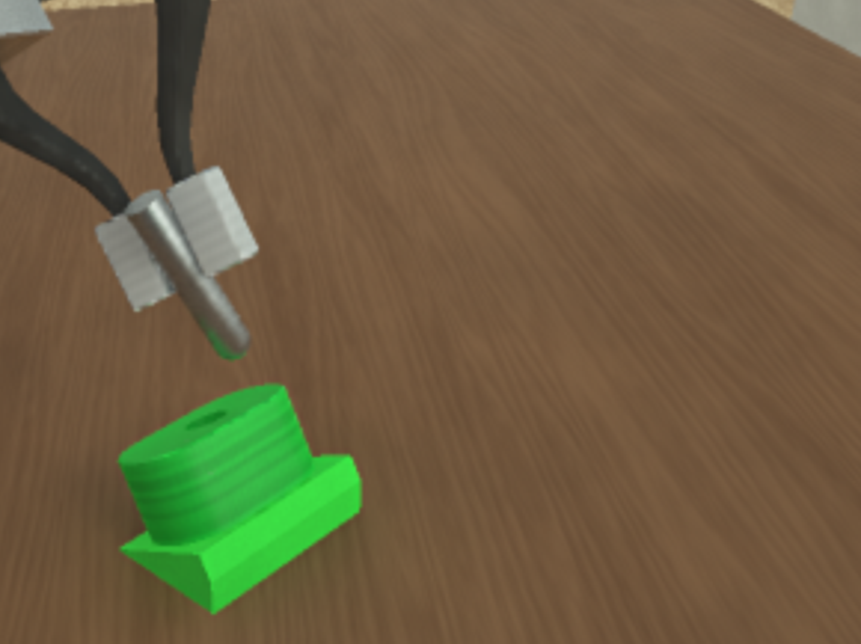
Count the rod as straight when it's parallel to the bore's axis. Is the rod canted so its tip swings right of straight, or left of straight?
Right
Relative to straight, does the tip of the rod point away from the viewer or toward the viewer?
away
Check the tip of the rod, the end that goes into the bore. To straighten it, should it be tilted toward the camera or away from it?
Toward the camera
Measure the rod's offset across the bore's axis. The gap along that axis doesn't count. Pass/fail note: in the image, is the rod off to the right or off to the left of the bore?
Off to the right
